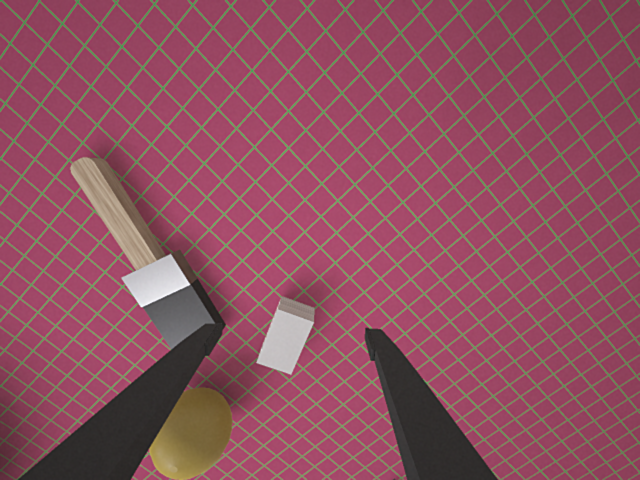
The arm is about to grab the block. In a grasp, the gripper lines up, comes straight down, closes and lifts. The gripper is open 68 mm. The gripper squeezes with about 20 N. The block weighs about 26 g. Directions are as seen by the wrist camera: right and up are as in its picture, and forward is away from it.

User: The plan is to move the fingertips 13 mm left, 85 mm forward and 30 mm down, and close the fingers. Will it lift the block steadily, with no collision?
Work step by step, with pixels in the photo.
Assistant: Open fingertips: [245, 331] and [331, 334]
Their height above the table: 8 mm
Way in: clear.
The fingers overlap it by 14 mm from their tips.
Width at the pads: 30 mm
Once gripped, the pads press on it about 20° from head-on.
Weight: about 26 g
Center of mass: [286, 334], 1 mm horizontally from the middle of where it's gripped
The pads can hold that.
Answer: Yes.
